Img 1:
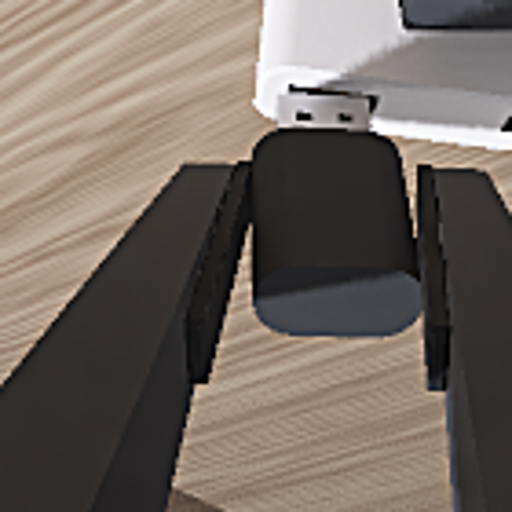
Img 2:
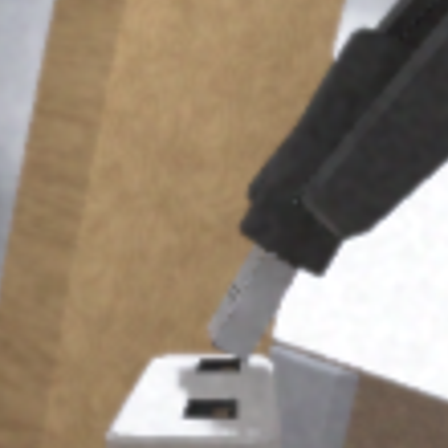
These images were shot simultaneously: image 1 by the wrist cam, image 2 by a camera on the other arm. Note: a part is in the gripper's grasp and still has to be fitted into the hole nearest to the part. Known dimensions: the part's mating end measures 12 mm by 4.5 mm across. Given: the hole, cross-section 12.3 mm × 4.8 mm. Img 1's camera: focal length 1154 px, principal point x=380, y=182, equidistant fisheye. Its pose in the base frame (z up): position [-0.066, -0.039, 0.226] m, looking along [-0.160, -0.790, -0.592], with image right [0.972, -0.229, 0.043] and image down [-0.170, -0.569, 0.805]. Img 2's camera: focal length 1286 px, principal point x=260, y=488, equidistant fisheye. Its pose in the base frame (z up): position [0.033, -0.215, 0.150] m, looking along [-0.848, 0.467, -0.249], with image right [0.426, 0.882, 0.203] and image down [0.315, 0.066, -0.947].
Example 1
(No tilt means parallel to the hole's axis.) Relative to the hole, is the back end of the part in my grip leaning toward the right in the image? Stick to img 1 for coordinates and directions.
Yes
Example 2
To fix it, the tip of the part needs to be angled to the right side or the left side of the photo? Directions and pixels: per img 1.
It needs to be angled to the right side.
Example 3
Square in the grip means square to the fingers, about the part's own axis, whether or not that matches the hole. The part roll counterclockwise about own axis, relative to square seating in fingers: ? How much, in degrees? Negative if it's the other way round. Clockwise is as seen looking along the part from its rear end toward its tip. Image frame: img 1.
-5
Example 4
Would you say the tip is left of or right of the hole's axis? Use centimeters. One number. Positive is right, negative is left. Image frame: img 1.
-0.13
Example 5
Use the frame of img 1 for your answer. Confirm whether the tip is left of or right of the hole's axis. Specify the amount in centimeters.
Left, 0.13 cm
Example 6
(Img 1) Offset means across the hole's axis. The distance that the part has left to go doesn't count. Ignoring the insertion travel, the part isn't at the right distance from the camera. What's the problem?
It's too close to the camera.
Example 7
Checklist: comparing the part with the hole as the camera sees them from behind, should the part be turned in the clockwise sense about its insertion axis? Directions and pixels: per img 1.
Yes
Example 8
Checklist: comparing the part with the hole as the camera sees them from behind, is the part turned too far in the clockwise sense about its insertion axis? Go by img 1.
No
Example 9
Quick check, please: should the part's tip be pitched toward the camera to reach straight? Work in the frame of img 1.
Yes
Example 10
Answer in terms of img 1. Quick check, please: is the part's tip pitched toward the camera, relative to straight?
No
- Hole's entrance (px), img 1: x=331, y=99
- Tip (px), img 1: x=321, y=108
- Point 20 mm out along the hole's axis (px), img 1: x=323, y=237
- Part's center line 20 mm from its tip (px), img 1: x=329, y=198
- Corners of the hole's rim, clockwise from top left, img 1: x=288, y=84, x=380, y=96, x=373, y=113, x=283, y=101
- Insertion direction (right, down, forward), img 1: [0.04, -0.90, 0.42]
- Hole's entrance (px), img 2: x=218, y=365
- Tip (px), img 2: x=226, y=345
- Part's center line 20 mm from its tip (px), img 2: x=313, y=192
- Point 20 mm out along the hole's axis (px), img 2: x=217, y=187
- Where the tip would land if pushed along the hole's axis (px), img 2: x=226, y=364
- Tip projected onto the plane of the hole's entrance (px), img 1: x=322, y=94
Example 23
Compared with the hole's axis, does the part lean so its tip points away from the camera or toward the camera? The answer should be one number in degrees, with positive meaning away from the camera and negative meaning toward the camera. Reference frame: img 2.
2
